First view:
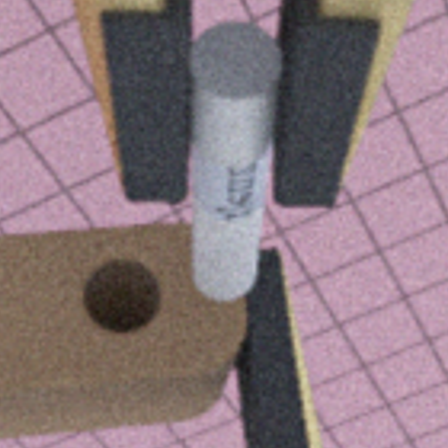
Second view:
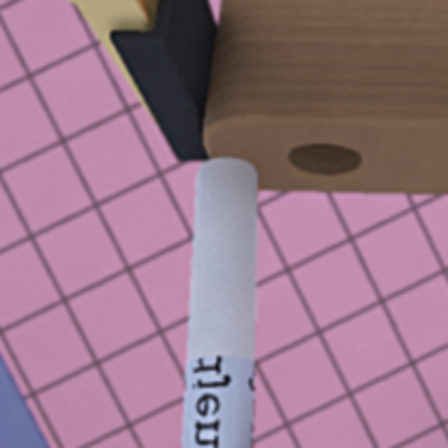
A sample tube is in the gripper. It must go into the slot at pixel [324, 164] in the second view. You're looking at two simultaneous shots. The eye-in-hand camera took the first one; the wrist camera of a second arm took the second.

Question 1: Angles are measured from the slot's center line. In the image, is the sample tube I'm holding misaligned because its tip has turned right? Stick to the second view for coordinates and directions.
No
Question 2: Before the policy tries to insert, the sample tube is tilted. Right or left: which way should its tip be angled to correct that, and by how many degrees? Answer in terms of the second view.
Right, 4 degrees
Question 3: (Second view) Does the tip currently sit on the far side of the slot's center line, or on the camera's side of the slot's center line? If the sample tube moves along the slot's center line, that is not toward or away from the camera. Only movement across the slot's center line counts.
Far side
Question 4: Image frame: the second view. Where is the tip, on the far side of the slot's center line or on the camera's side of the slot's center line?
Far side
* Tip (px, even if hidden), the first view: [223, 273]
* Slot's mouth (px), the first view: [122, 292]
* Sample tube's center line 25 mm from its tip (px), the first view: [227, 200]
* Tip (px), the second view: [227, 169]
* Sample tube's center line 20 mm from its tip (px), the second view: [223, 299]
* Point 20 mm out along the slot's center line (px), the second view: [317, 294]
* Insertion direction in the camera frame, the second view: [0.02, -0.91, 0.42]
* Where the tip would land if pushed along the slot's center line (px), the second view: [228, 167]
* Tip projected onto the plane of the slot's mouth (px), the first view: [223, 274]
